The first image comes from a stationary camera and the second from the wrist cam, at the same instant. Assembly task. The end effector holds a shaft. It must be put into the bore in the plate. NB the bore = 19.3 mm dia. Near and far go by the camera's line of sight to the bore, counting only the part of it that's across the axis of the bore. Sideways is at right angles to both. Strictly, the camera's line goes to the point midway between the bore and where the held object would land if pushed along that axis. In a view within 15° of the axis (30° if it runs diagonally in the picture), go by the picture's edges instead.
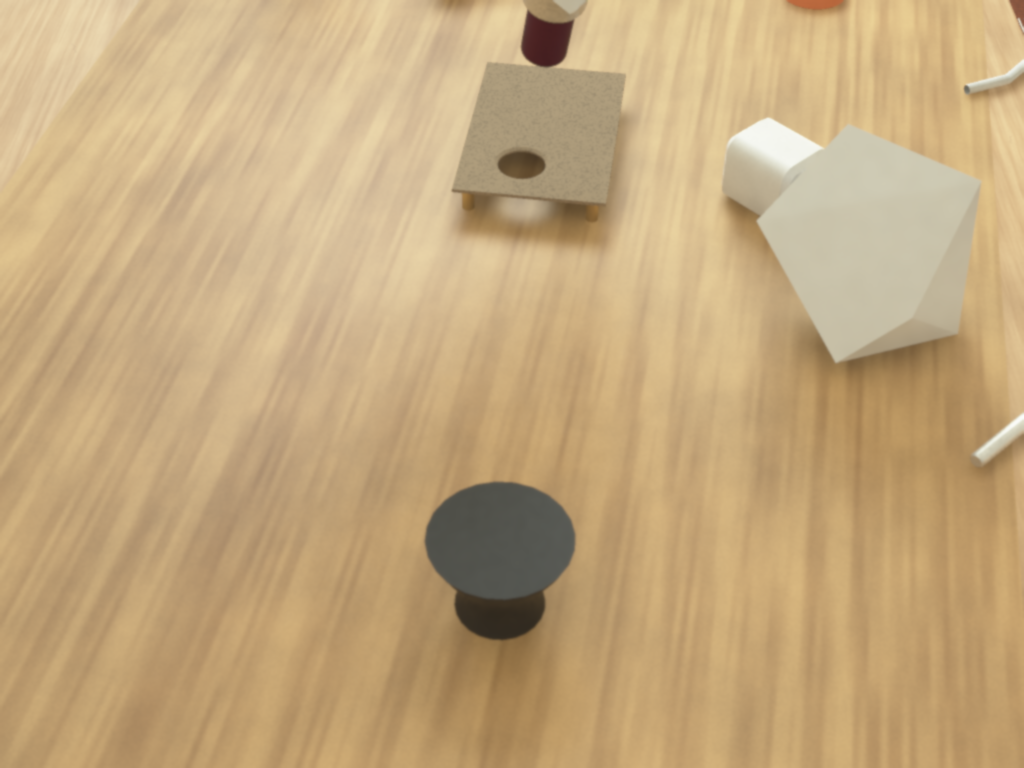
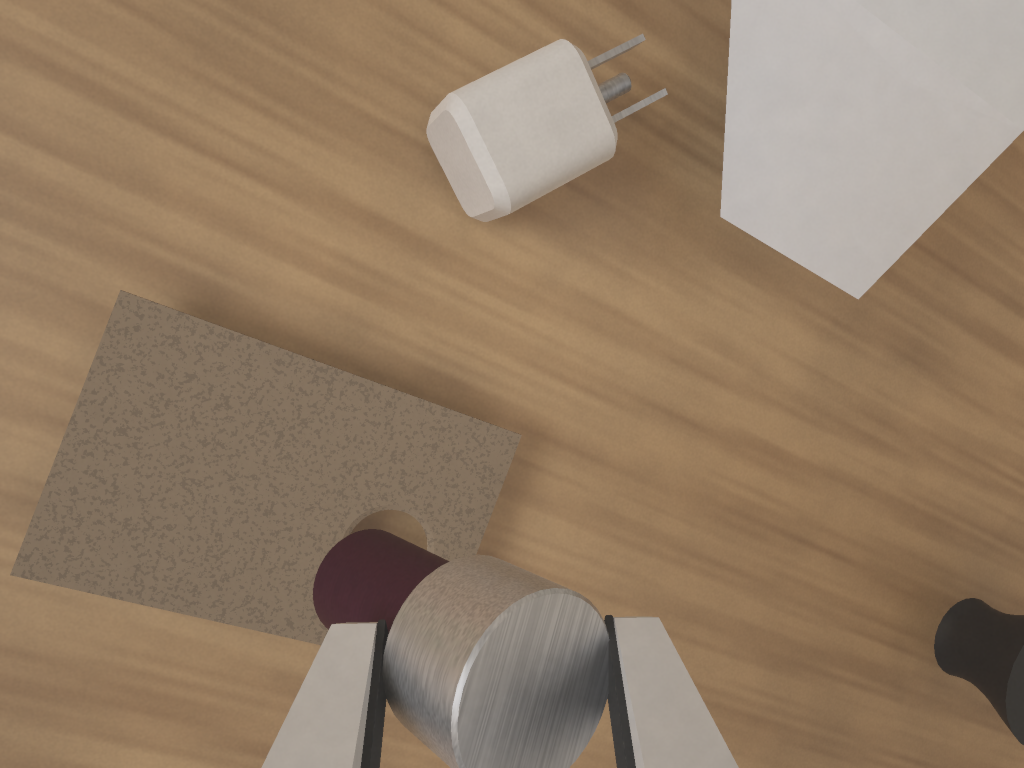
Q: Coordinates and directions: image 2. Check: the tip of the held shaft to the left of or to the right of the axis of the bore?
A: left
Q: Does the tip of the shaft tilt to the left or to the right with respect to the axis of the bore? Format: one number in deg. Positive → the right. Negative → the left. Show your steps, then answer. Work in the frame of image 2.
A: Tip at [359, 579]
30 mm back along its center line: [459, 642]
If it were straight, that would be at [388, 665]
The difference has a component of 74.1 px to the right
At about 7.81 px/mm, that's 74.1 / 7.81 = 9.5 mm
Its tail end leans asin(9.5 / 30) = 18° that way, so its tip points to the left
Answer: -18
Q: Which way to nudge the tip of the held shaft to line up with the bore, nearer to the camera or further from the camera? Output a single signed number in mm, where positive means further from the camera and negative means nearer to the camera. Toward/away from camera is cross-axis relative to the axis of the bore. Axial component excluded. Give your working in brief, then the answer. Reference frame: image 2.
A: Image 2: tip at [359, 579], bore at [387, 551]
Image 1: tip at [543, 52], bore at [521, 163]
Let g be the gap along the axis, d the offset away from image 2's camera, and s the offset to the right in image 2
s ≈ -7.0 mm
In image 2 it looks 1.9 mm out along the axis: 0.37 g + 0.93 d + 0.05 s = 1.9
In image 1 it looks 42.4 mm out along the axis: 0.81 g - 0.34 d - 0.48 s = 42.4
Solving: g = 42.2 mm, d = -14.4 mm
Answer: 14.4
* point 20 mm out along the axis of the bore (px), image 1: [522, 121]
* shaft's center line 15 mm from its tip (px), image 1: [548, 26]
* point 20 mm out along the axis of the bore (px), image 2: [403, 583]
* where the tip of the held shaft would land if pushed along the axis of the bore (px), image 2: [335, 509]
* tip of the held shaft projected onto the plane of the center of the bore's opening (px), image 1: [540, 142]
